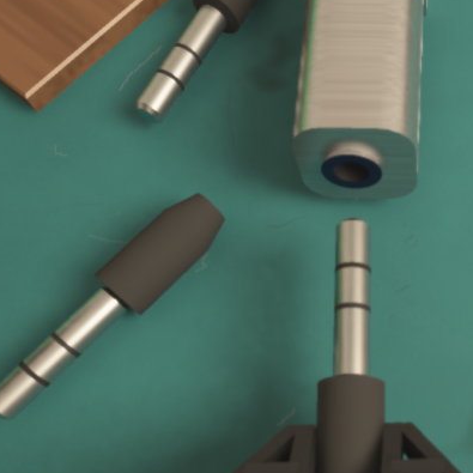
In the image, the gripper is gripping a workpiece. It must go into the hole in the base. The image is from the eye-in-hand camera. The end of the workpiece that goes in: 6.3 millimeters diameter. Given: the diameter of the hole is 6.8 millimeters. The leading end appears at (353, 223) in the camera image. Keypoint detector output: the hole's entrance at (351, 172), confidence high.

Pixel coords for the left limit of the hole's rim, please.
(333, 170)
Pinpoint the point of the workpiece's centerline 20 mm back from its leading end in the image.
(352, 327)
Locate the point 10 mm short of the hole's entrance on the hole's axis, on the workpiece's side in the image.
(348, 218)
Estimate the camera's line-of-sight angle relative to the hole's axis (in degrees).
58
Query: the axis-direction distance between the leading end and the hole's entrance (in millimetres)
12
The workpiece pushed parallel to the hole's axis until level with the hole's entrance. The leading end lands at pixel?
(357, 167)
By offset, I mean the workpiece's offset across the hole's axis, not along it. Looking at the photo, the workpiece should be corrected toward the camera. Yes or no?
No
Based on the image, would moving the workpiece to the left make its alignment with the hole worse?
No
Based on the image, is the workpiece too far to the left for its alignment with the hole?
No
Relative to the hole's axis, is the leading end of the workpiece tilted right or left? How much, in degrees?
3° left
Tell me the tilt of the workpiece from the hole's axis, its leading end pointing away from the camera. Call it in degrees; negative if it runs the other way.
-1
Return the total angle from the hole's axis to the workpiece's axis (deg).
3
